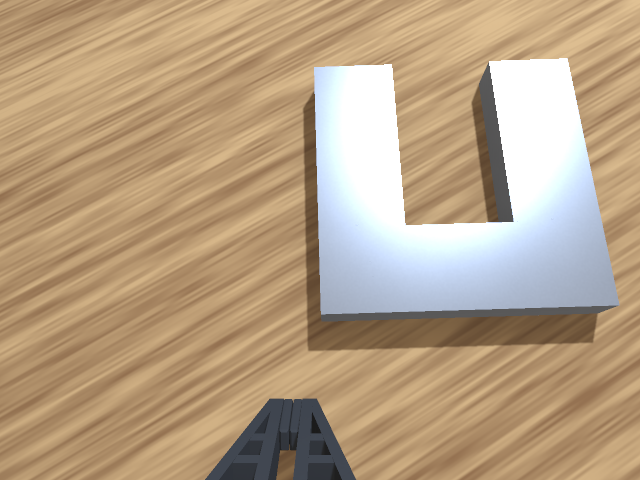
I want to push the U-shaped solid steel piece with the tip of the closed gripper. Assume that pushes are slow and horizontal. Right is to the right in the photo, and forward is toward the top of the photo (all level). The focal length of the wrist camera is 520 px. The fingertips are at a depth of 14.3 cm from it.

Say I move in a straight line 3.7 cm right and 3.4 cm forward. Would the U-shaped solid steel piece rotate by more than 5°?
No

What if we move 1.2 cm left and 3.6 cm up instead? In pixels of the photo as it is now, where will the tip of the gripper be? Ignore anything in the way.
[225, 406]

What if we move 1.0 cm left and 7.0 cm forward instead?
[266, 175]

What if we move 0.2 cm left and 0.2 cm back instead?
[285, 416]
